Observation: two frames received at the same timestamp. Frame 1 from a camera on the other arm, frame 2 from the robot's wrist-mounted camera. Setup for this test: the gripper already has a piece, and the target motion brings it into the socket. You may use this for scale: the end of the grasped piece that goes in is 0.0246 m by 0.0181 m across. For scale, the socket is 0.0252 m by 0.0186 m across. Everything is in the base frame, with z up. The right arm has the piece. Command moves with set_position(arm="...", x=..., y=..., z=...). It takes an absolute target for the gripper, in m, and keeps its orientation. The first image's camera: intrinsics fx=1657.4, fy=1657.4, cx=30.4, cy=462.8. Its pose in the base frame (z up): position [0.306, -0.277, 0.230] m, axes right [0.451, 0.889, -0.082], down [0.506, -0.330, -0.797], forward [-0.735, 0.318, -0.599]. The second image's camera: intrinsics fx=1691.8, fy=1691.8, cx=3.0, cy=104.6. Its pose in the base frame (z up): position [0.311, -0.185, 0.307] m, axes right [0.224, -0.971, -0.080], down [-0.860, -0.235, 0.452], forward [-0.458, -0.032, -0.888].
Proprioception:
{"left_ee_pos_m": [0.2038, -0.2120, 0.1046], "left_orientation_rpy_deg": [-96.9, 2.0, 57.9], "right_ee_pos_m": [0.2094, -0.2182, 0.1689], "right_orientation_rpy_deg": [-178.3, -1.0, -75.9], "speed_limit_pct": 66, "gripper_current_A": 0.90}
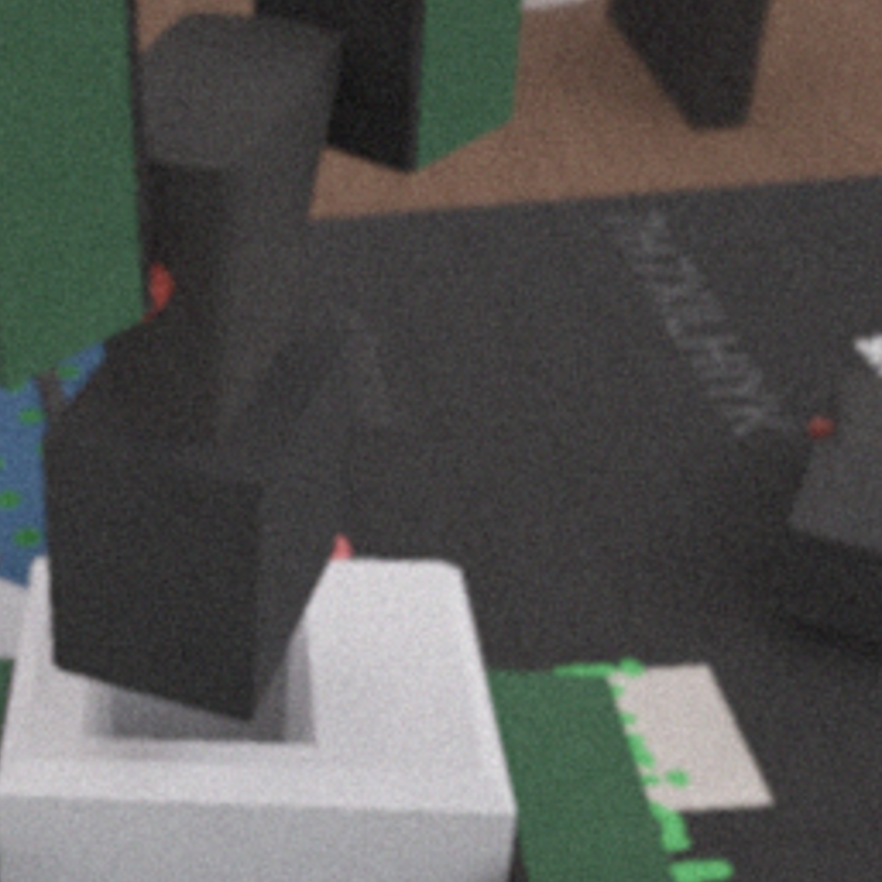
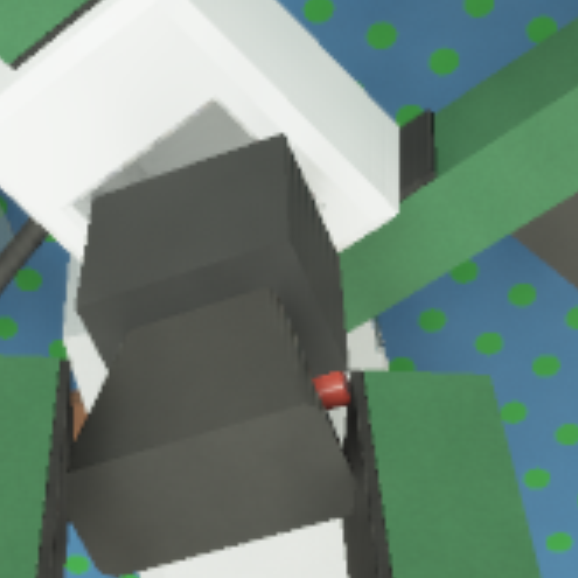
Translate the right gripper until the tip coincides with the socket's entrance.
set_position(arm="right", x=0.2058, y=-0.2162, z=0.1604)

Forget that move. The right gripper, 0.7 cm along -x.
set_position(arm="right", x=0.2024, y=-0.2182, z=0.1689)
